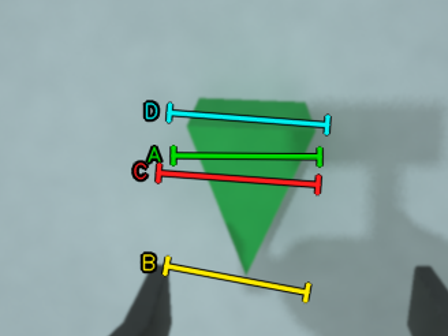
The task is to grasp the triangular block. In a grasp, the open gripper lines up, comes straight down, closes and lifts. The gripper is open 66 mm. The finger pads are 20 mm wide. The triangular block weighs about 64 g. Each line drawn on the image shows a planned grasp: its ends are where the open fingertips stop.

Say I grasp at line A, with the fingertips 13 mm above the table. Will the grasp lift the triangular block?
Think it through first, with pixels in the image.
Open fingertips: [173, 155] and [319, 156]
Way in: clear.
The fingers overlap it by 32 mm from their tips.
Width at the pads: 38 mm
Once gripped, the pads press on it about 20° from head-on.
Weight: about 64 g
Center of mass: [250, 161], 1 mm horizontally from the middle of where it's gripped
The pads can hold that.
Answer: Yes
